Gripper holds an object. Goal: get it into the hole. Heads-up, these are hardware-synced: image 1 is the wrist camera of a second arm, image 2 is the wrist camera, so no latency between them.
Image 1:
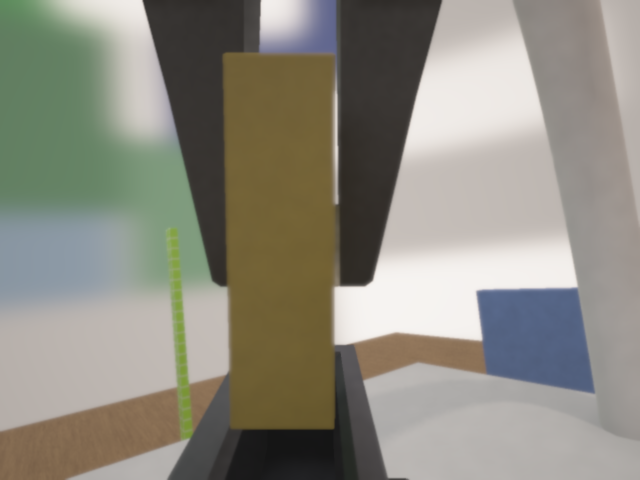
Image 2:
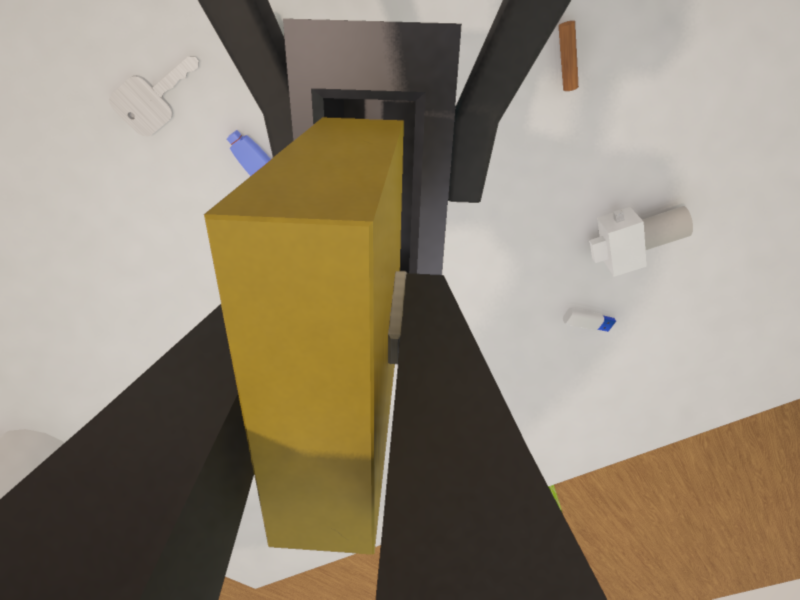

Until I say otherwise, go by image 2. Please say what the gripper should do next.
It's lined up and straight, so slide it straight in.
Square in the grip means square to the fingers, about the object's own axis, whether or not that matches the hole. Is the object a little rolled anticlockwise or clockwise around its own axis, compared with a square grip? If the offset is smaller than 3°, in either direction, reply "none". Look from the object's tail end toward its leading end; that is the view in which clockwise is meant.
none
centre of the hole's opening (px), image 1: (293, 400)
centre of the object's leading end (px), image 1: (293, 363)
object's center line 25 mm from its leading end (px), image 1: (293, 249)
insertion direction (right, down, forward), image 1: [0.00, 1.00, 0.08]
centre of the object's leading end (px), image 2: (364, 241)
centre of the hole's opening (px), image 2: (369, 226)
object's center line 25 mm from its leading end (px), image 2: (347, 297)
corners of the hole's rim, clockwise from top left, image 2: (321, 99), (415, 102), (406, 325), (333, 322)
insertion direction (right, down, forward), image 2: [0.06, -0.50, 0.86]
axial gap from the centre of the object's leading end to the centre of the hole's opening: 8.3 mm
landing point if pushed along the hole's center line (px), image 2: (369, 227)
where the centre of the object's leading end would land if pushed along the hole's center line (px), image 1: (293, 400)
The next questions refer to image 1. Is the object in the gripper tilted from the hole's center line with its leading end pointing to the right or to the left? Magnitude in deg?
0.0°
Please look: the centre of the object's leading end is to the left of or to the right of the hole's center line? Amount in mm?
0.0 mm
